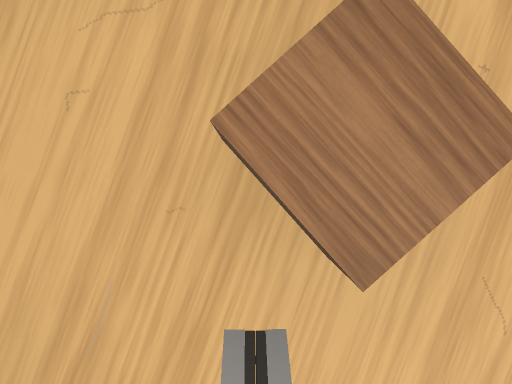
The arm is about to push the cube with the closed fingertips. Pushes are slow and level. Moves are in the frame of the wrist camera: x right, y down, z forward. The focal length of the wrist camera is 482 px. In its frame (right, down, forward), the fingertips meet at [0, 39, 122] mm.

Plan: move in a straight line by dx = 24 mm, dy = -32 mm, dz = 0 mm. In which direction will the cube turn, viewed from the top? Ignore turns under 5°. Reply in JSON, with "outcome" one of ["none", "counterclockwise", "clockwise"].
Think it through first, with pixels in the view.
The push goes from [255, 344] to [349, 218].
In the view, it goes mostly up.
The center of mass is at [349, 139].
The push's line passes right of the center of mass.
Pushing up, right of the center of mass, turns it counterclockwise.
Answer: {"outcome": "counterclockwise"}
